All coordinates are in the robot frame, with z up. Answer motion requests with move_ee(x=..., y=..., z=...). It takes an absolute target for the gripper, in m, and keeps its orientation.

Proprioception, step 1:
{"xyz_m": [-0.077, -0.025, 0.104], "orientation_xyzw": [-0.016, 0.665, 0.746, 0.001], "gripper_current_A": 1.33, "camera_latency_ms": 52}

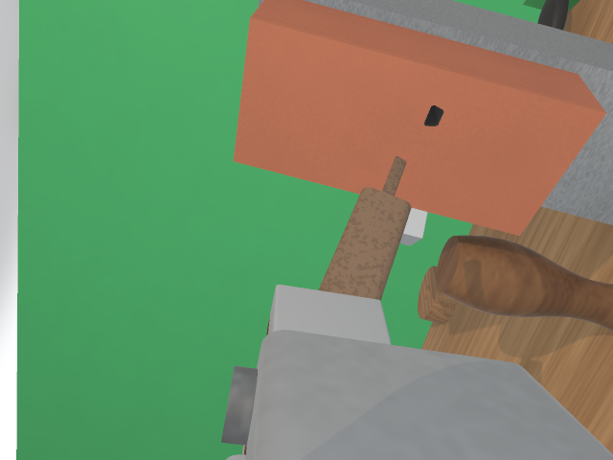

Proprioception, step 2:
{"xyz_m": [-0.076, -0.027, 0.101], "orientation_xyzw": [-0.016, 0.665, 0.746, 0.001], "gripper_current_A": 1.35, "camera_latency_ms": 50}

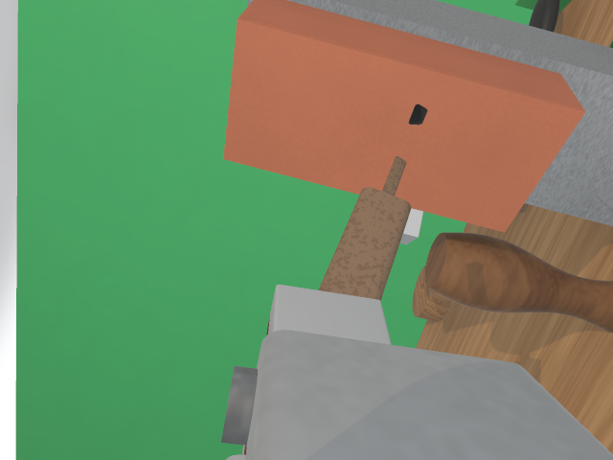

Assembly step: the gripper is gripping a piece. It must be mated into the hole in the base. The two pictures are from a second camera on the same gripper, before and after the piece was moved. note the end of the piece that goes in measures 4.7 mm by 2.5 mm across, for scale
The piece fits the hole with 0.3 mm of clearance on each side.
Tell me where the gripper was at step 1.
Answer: [-0.077, -0.025, 0.104]
